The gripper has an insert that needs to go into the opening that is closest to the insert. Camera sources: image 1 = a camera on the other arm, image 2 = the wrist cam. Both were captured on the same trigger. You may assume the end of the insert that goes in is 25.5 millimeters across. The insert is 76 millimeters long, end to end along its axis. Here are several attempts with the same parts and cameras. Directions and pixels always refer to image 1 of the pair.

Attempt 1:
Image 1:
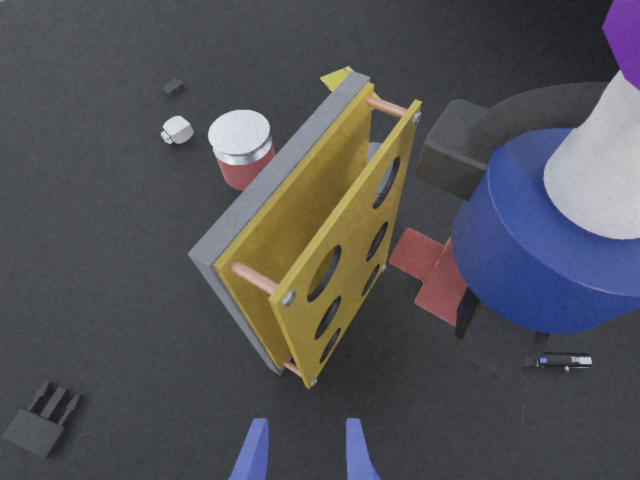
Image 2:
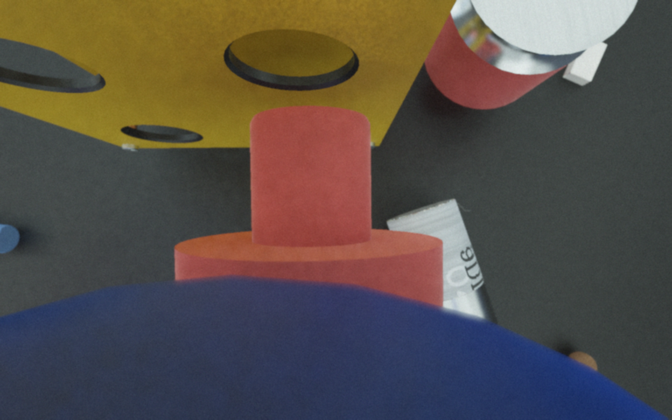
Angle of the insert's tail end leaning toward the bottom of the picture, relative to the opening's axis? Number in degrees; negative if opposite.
1
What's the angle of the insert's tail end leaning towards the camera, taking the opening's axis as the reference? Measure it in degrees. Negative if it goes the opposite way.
-3

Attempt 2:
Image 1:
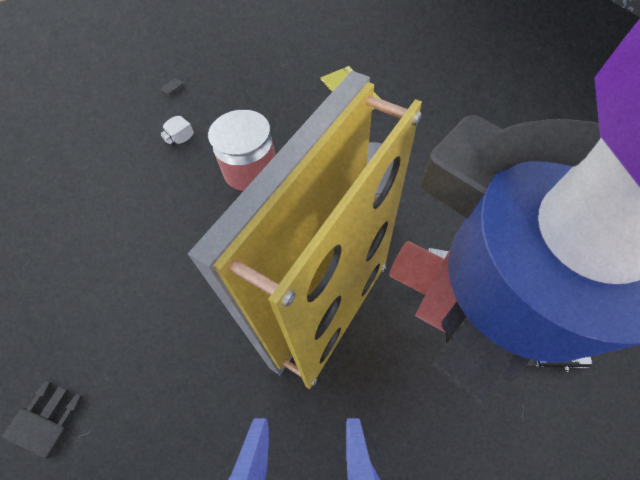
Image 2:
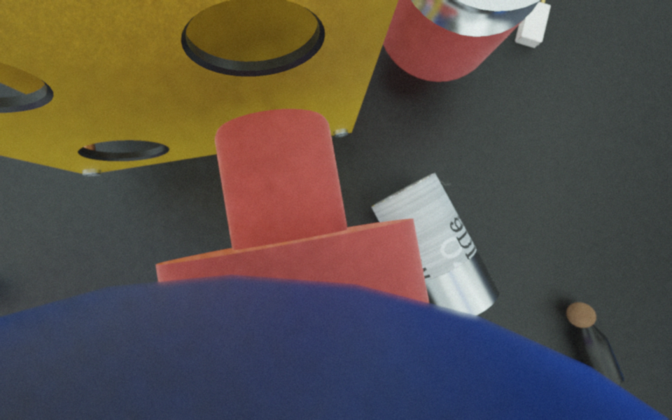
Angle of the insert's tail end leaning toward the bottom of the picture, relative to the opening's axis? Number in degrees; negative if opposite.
0
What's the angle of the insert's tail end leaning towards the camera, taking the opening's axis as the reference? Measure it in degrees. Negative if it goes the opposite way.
0

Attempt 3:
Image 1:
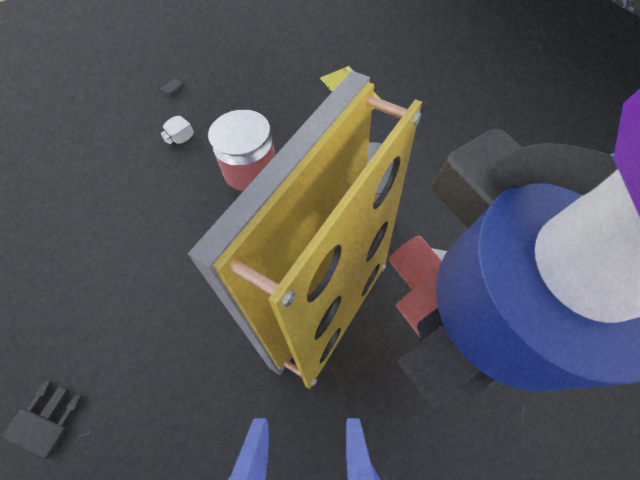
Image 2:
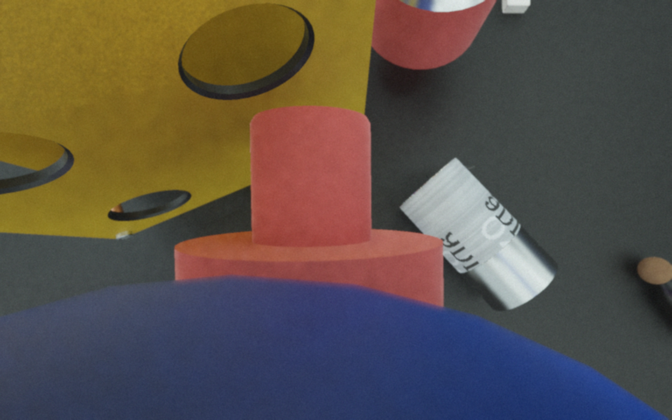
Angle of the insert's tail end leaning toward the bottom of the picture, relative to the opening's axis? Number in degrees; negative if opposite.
24
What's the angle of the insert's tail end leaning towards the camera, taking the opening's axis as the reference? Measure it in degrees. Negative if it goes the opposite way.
3
